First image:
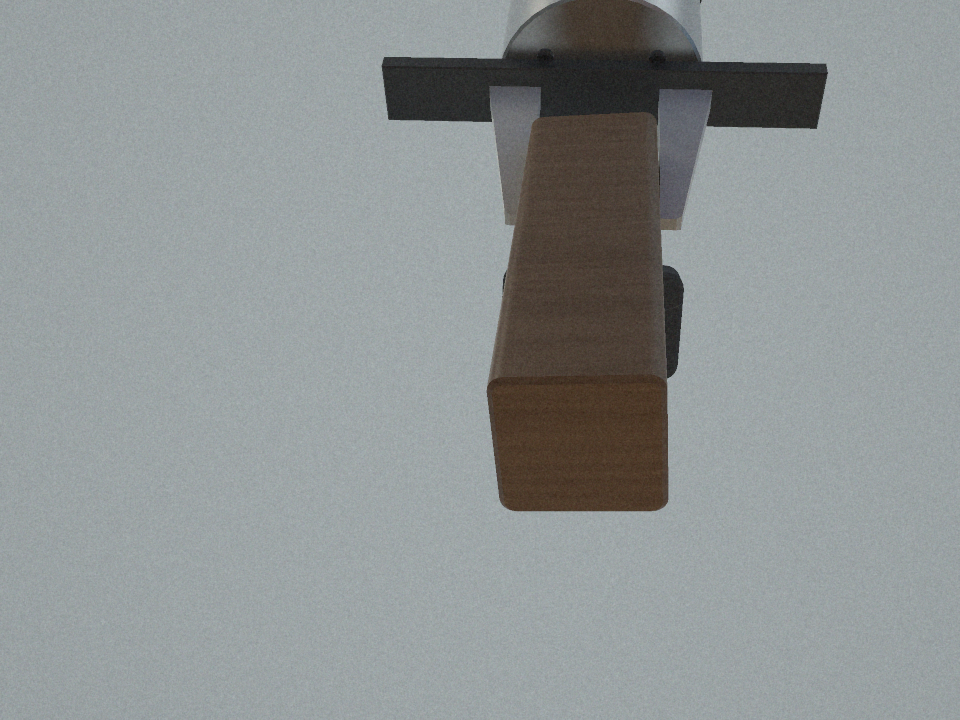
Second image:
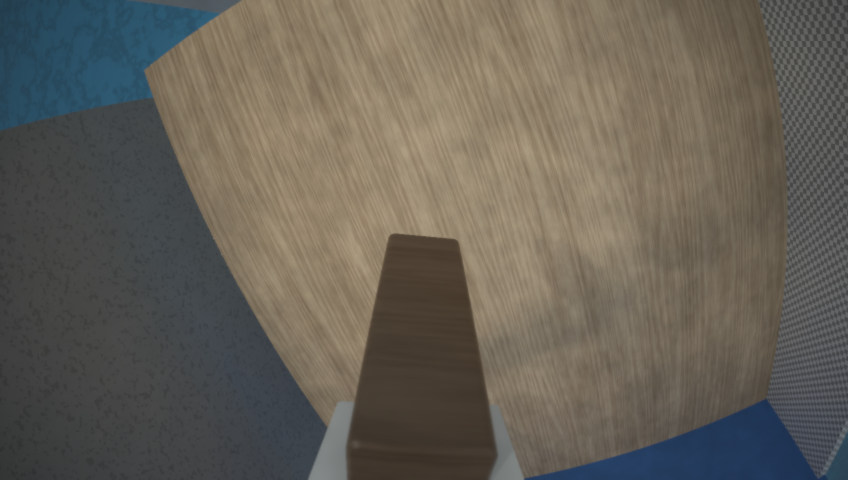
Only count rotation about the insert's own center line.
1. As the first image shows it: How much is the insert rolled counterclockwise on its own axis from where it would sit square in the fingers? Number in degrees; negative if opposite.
4
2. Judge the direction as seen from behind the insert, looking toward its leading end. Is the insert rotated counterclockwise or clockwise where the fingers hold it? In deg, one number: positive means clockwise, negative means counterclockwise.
4
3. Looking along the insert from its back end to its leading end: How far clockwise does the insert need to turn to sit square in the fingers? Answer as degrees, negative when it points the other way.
-4
